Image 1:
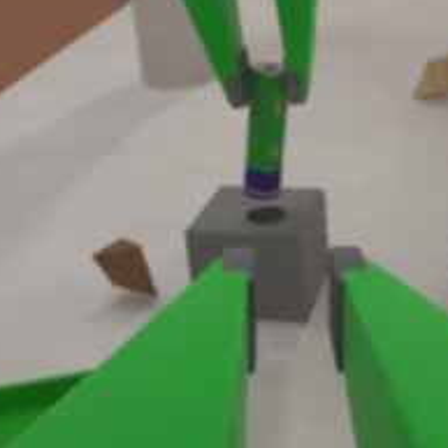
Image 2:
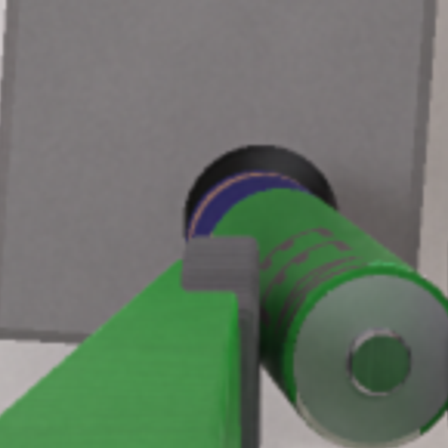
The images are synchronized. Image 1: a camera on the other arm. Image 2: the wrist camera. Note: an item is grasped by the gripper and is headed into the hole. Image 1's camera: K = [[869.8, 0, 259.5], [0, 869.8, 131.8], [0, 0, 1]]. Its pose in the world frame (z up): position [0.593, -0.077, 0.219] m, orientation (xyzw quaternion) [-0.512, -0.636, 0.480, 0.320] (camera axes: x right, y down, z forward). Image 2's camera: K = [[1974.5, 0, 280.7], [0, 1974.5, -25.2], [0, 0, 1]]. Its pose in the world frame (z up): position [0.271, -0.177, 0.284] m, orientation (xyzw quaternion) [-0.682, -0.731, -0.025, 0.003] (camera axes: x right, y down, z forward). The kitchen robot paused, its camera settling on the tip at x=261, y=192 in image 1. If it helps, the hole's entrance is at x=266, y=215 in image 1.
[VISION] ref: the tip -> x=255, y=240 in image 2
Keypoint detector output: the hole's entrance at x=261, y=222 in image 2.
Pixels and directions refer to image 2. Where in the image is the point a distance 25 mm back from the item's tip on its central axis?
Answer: x=307, y=291
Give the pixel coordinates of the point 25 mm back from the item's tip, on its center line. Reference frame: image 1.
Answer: x=266, y=131
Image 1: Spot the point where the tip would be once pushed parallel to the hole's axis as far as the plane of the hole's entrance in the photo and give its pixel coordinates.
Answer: x=263, y=215
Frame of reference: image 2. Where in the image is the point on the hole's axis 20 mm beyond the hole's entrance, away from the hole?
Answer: x=267, y=255
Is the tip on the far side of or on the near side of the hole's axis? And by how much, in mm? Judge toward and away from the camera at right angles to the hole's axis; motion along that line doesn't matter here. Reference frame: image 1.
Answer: 0.1 mm to the near side
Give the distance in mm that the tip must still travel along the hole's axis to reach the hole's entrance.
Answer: 9.6 mm
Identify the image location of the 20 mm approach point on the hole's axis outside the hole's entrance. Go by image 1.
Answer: x=261, y=166
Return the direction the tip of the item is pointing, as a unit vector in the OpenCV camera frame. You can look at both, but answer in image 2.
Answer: [-0.19, -0.05, 0.98]
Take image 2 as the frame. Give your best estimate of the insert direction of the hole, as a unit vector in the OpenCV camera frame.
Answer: [-0.04, -0.03, 1.00]
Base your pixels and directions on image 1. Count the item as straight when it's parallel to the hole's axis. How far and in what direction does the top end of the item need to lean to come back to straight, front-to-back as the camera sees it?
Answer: 3° away from the camera
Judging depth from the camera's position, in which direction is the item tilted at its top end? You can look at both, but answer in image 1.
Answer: Toward the camera's position
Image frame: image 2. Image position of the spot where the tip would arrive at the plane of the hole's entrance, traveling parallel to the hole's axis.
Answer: x=253, y=225
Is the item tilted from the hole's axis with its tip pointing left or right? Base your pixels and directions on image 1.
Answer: Left
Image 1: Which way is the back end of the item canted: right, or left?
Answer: It's canted right.
